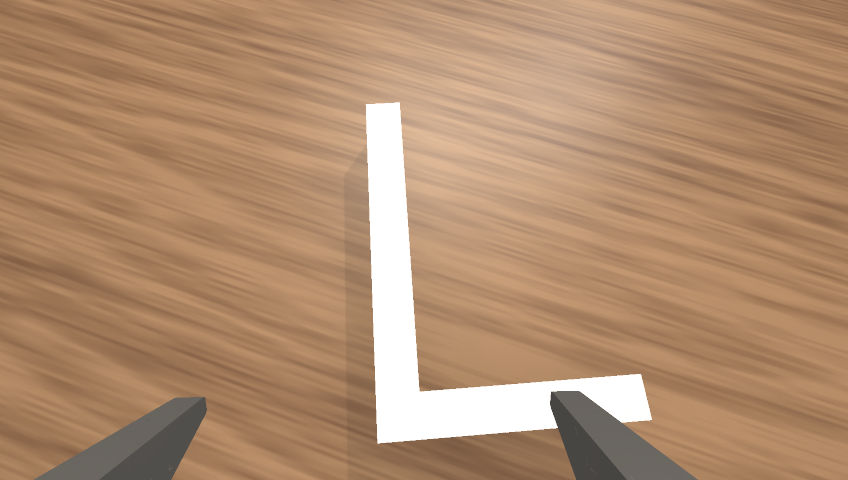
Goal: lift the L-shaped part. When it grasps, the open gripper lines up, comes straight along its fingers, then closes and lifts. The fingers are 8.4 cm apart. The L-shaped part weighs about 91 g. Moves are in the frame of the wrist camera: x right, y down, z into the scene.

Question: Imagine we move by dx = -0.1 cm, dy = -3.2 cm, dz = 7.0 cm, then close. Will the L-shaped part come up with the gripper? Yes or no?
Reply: No
